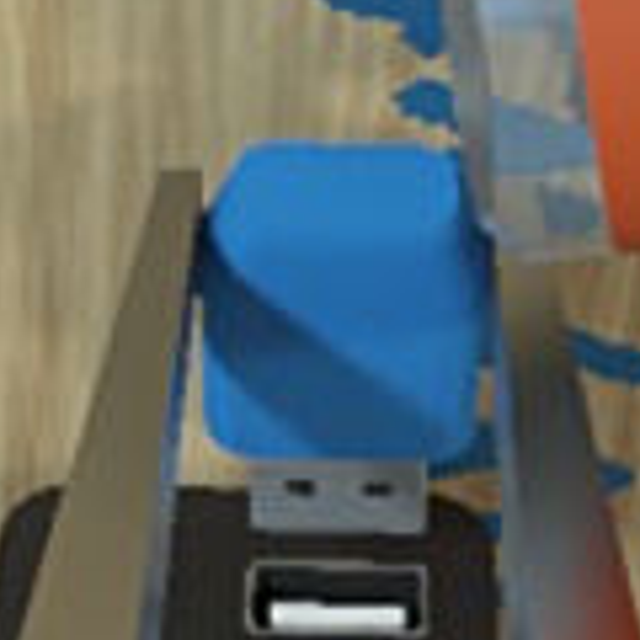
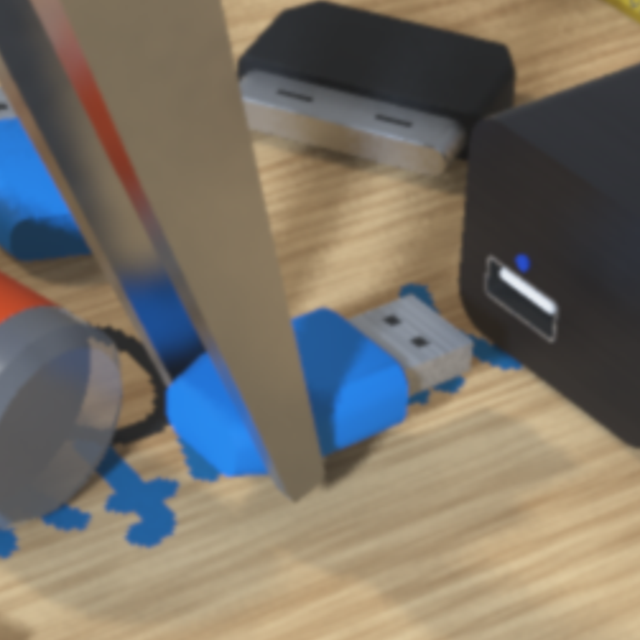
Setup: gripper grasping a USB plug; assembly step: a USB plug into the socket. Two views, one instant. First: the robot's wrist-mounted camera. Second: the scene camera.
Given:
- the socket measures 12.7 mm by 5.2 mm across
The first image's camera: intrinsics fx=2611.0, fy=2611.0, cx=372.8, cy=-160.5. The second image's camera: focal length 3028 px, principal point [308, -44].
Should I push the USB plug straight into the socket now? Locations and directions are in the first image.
Yes. It's lined up and straight, so push it straight in.
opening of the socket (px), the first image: [337, 598]
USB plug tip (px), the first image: [338, 504]
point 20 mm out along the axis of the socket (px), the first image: [341, 447]
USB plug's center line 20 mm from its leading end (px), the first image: [341, 337]
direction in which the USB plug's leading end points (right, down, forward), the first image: [-0.02, 0.72, 0.69]
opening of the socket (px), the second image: [520, 298]
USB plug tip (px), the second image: [441, 331]
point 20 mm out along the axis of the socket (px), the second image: [394, 350]
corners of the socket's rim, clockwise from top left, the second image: [489, 257], [556, 305], [552, 340], [486, 291]
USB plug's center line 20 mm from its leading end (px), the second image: [310, 385]
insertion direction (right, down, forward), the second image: [0.80, -0.25, 0.55]
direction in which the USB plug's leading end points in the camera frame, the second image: [0.80, -0.25, 0.55]
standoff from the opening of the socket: 1.28 cm
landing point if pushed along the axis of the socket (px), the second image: [521, 299]
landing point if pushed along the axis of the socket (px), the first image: [335, 598]
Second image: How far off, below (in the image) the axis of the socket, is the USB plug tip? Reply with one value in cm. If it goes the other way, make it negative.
0.01
